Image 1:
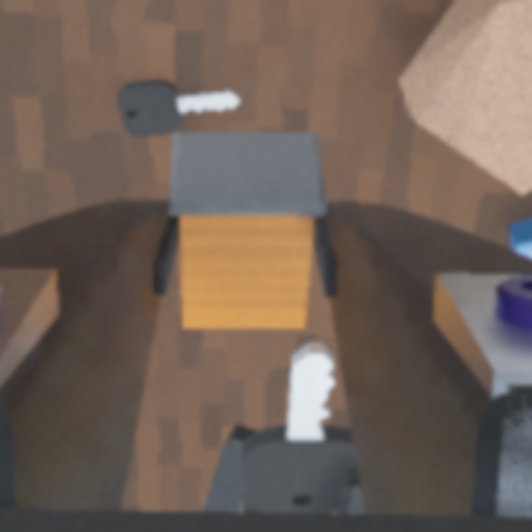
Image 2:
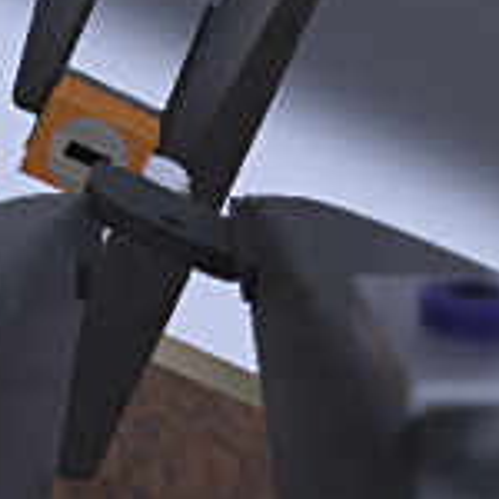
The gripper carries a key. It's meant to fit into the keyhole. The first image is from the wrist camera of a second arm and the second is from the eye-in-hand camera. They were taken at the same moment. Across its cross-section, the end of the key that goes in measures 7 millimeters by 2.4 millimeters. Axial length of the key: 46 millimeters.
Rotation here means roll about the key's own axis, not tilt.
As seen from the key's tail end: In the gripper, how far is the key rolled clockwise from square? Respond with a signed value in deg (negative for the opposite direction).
25
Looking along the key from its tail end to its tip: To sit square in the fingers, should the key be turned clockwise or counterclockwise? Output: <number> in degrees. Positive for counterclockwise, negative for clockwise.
25
